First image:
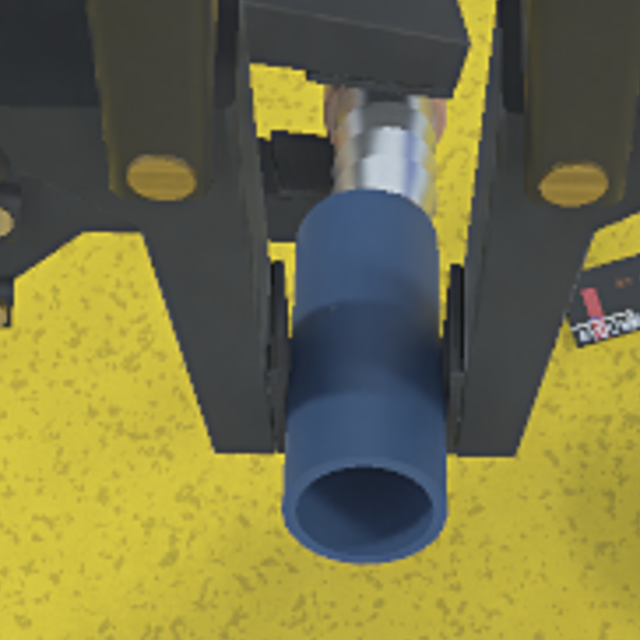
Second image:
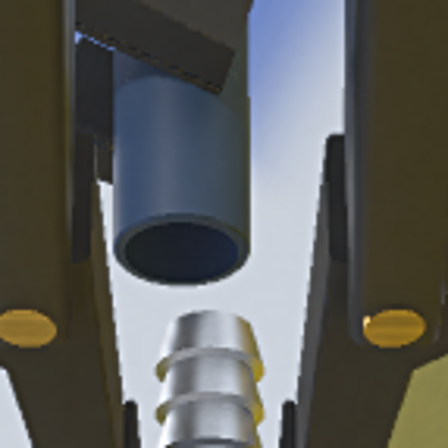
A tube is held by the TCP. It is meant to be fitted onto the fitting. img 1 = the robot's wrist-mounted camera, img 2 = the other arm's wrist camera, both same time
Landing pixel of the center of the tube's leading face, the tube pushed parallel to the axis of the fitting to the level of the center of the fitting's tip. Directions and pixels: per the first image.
[367, 199]
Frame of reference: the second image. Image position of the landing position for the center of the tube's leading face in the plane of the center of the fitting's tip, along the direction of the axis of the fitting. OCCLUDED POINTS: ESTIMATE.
[181, 319]
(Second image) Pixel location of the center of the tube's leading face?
[181, 253]
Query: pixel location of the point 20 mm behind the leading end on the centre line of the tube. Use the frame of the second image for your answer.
[182, 88]
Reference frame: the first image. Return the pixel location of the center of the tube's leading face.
[367, 244]
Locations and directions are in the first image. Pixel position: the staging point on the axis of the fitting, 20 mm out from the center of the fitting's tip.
[385, 349]
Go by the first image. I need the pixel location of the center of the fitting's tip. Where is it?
[385, 226]
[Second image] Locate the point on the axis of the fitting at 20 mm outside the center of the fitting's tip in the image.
[209, 166]
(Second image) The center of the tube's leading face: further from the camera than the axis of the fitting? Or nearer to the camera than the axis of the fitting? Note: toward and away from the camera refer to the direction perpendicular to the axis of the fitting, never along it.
Nearer
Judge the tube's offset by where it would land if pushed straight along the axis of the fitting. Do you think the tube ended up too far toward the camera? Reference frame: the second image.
Yes
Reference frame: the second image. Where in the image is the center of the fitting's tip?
[209, 331]
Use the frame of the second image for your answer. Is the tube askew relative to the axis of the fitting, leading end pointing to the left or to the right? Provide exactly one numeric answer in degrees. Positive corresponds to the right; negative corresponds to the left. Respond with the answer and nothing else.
0
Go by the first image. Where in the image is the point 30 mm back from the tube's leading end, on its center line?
[365, 450]
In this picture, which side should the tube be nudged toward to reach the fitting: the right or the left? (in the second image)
It should be nudged toward the right.
